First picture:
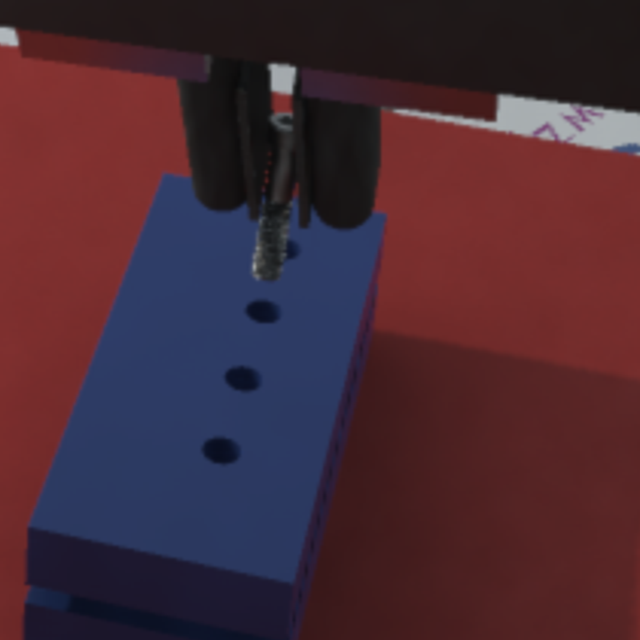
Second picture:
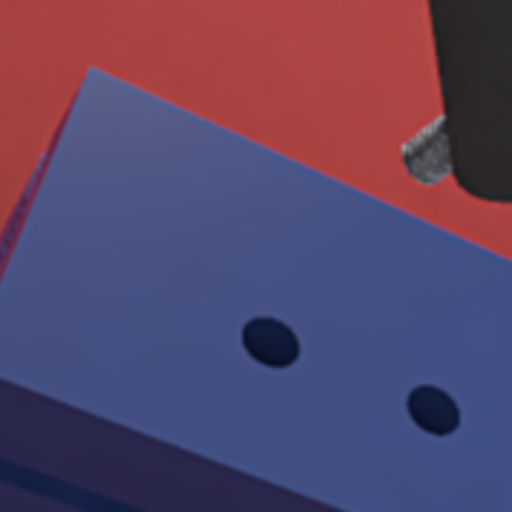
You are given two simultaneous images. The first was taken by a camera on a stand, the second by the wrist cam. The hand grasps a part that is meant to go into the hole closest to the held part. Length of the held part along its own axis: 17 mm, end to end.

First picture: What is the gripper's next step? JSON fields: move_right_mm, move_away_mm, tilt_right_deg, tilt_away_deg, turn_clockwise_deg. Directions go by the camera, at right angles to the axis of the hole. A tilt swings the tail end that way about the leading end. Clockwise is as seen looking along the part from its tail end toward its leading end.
{"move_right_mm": -2.8, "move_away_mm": 0.3, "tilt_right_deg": -3, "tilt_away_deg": -11, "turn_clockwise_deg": 0}
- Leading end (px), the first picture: (266, 274)
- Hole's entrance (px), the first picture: (221, 450)
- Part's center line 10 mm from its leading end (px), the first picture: (280, 183)
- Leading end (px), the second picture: (420, 164)
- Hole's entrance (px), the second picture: (271, 342)
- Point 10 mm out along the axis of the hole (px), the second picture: (333, 257)
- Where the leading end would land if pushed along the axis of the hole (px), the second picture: (262, 374)
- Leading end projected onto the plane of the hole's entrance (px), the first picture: (248, 455)
